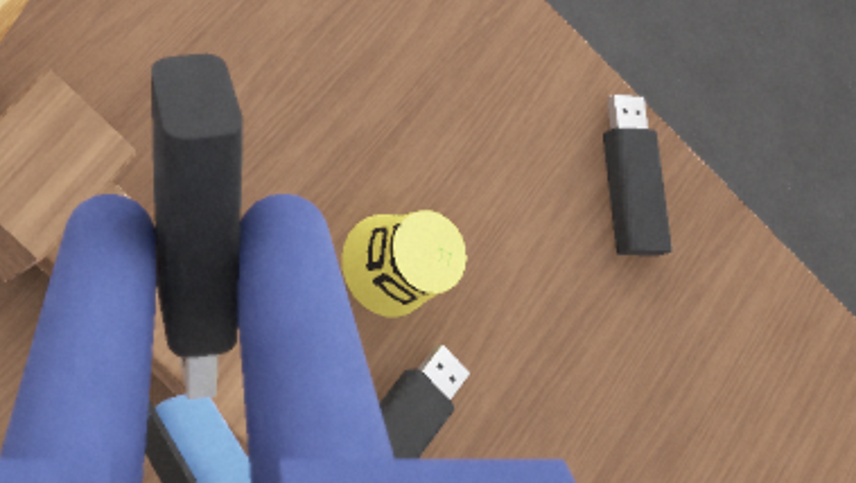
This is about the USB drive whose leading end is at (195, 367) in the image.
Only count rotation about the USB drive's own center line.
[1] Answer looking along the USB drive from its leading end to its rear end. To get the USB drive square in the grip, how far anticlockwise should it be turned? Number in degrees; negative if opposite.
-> 9

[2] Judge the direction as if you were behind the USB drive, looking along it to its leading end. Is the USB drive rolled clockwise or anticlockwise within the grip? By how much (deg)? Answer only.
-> 9° anticlockwise

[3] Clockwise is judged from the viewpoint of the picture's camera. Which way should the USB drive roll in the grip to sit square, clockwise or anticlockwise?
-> Clockwise

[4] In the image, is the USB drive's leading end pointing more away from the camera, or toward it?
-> Away
